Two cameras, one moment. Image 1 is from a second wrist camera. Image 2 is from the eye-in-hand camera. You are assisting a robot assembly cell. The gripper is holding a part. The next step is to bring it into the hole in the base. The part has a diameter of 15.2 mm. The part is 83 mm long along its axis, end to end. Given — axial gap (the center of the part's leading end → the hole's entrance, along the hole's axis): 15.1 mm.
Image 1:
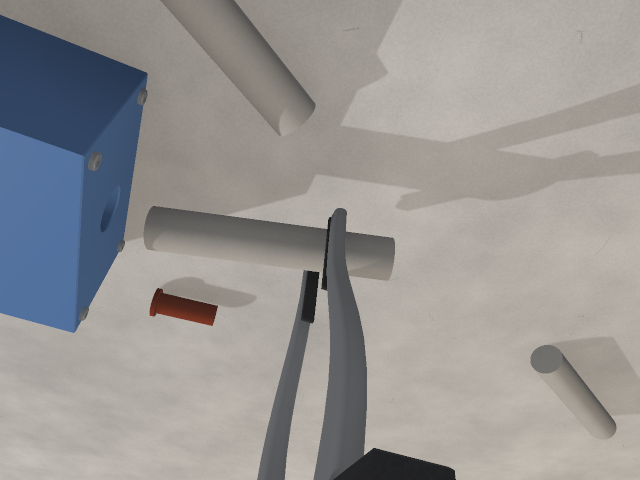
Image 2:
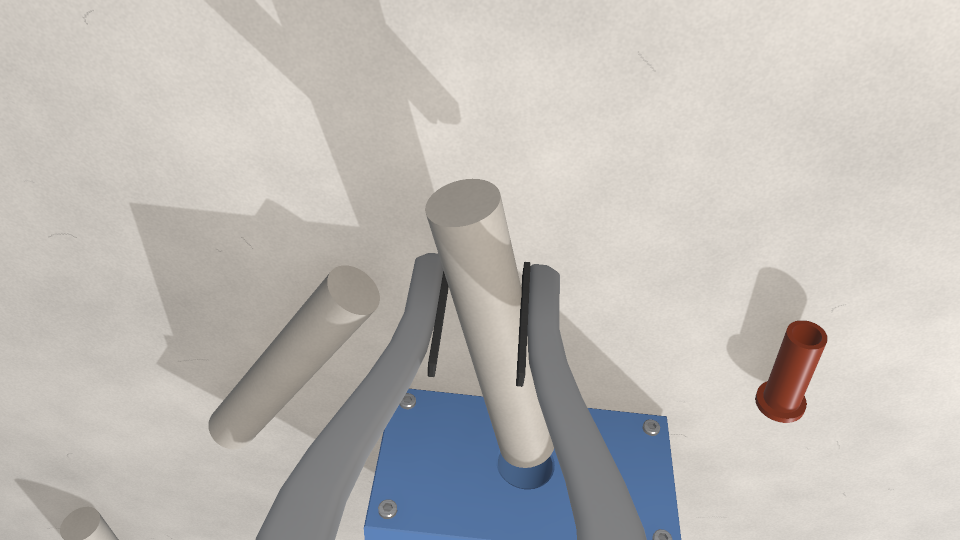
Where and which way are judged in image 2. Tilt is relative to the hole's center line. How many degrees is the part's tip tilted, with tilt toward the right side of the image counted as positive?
15°
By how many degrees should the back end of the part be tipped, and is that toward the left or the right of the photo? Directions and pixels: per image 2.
15°, toward the right.
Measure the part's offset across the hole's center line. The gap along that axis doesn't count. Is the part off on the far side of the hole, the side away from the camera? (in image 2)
No
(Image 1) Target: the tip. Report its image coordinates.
[151, 227]
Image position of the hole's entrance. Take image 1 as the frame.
[110, 209]
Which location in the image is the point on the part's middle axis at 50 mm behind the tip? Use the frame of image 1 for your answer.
[296, 246]
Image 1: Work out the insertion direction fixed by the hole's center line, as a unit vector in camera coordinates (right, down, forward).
[-0.92, -0.32, -0.21]
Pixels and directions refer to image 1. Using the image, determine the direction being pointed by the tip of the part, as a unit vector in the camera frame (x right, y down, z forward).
[-0.99, -0.13, -0.03]
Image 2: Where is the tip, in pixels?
[527, 443]
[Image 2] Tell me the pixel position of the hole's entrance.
[525, 462]
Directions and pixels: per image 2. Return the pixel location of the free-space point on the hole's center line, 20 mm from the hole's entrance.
[533, 422]
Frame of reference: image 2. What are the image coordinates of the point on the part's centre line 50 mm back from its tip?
[493, 316]
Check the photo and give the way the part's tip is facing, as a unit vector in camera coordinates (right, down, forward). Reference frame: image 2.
[0.19, 0.72, 0.66]
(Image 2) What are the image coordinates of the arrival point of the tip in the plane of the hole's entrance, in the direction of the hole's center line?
[521, 472]
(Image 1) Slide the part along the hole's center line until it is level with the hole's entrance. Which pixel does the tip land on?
[107, 213]
